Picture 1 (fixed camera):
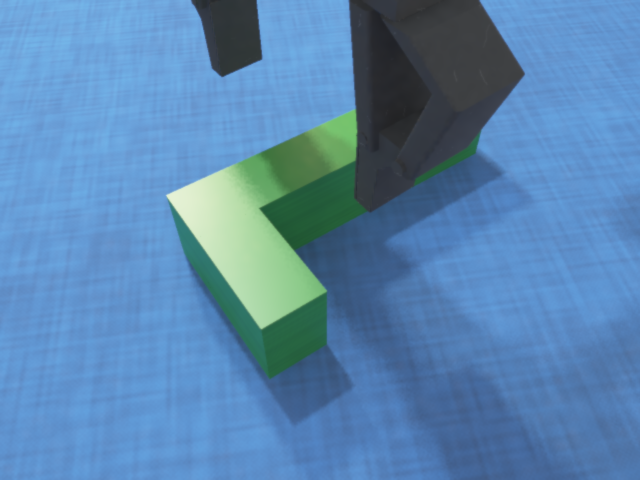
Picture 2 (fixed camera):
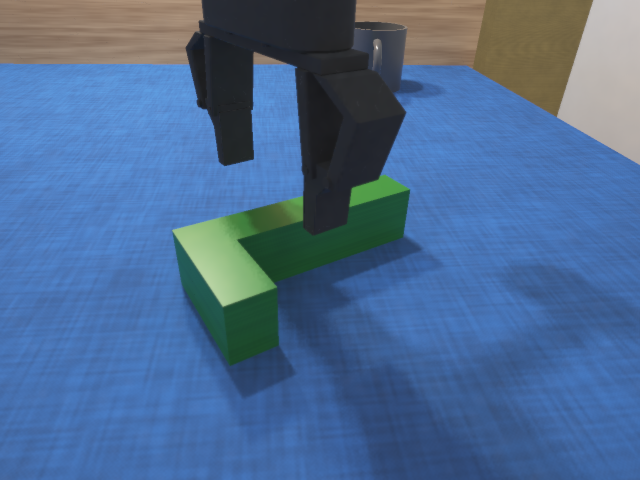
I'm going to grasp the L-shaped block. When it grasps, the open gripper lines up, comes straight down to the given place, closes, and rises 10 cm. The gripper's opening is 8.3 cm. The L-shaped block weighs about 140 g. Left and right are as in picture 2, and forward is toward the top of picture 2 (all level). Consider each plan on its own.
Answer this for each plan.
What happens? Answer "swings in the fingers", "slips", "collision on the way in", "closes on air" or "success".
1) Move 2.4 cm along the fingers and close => success
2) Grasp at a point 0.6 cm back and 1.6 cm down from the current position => success
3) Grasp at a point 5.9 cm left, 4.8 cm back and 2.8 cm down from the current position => closes on air
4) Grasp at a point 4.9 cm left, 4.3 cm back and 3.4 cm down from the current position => collision on the way in
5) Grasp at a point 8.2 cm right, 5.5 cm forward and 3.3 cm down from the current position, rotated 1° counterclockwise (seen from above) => closes on air
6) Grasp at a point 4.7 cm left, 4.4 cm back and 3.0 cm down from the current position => collision on the way in
